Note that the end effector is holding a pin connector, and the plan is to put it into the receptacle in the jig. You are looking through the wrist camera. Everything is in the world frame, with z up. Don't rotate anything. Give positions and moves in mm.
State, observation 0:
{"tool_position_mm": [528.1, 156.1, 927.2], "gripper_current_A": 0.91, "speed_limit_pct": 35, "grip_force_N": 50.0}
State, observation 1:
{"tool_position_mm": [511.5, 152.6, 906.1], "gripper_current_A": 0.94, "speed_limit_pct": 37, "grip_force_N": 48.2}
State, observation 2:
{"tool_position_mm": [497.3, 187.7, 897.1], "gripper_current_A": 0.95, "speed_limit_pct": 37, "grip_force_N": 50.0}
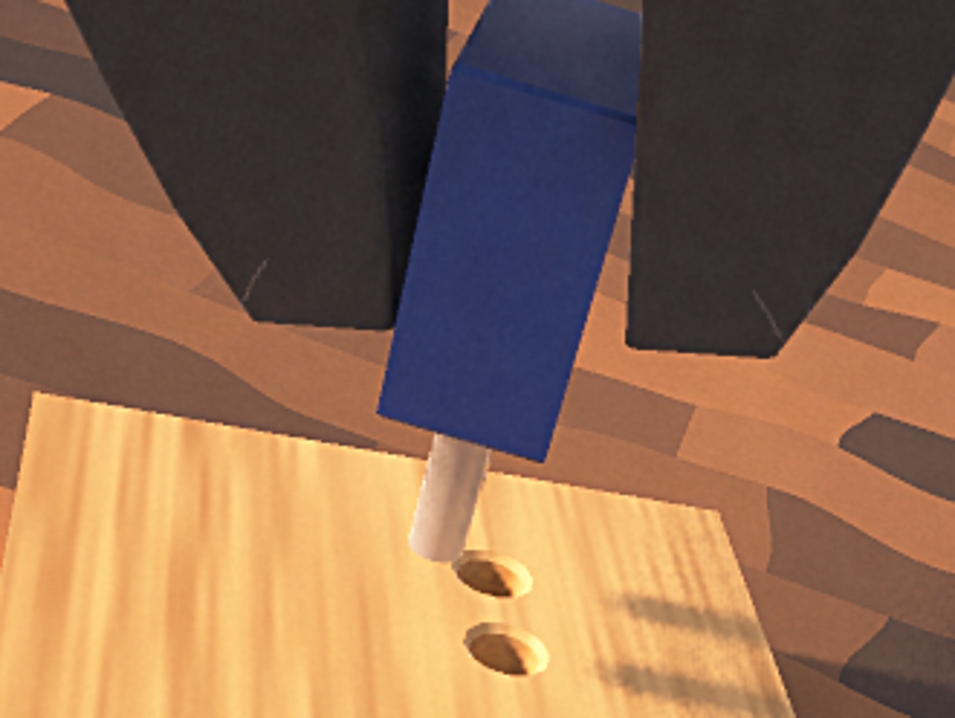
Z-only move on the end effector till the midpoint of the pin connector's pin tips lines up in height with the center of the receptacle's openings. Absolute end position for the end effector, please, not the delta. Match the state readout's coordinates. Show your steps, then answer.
Now at [497.3, 187.7, 897.1]
Move by [0.0, 0.0, -6.0]
x: 497.3 + 0.0 = 497.3
y: 187.7 + 0.0 = 187.7
z: 897.1 - 6.0 = 891.1
Final answer: [497.3, 187.7, 891.1]
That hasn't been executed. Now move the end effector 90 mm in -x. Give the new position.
[407.3, 187.7, 897.1]
